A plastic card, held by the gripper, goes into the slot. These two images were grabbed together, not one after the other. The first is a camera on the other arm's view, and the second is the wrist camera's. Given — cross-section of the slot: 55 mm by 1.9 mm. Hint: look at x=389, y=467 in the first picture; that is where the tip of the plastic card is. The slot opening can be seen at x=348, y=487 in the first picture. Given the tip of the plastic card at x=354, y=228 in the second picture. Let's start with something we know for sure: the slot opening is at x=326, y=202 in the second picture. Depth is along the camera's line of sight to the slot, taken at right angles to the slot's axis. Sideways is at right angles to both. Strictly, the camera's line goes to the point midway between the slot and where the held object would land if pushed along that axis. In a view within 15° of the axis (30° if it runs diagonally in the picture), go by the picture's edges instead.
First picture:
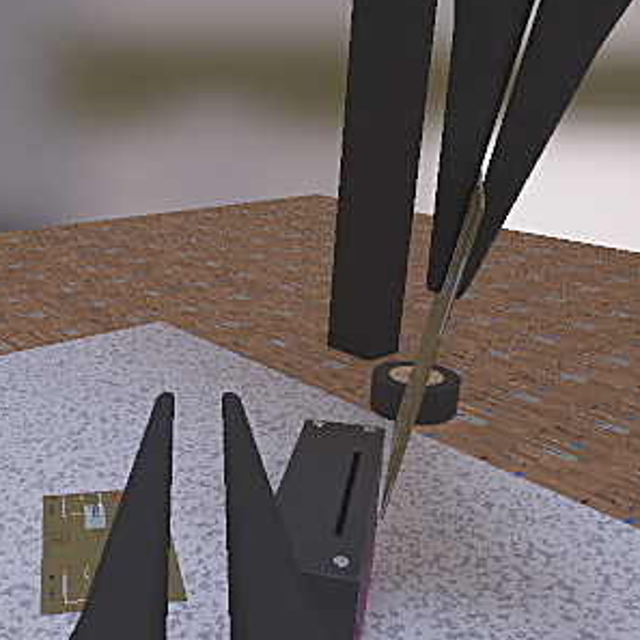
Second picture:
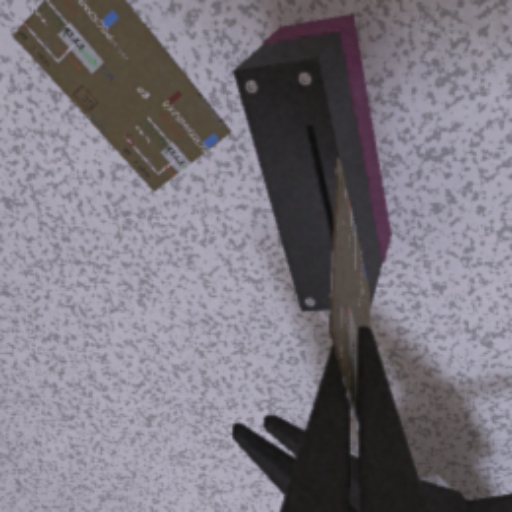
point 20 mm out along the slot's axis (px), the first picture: x=354, y=429
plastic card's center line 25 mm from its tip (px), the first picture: x=412, y=394
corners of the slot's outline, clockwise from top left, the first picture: x=354, y=449, x=360, y=450, x=341, y=534, x=334, y=532
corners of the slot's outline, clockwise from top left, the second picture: x=306, y=128, x=311, y=127, x=343, y=266, x=338, y=266
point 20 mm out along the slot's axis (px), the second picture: x=313, y=228
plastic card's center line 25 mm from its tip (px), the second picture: x=354, y=269
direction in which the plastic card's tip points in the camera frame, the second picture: [0.00, -0.65, 0.76]
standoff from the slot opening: 12 mm
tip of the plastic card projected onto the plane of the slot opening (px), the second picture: x=360, y=213
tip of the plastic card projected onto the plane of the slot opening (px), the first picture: x=385, y=502
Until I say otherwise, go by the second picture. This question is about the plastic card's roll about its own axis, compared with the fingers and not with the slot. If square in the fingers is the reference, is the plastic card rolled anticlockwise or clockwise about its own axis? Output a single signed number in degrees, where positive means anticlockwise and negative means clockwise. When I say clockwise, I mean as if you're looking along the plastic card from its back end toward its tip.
11
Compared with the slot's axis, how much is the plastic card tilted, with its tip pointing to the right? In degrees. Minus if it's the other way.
-10
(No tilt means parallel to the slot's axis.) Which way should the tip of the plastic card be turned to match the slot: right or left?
Right
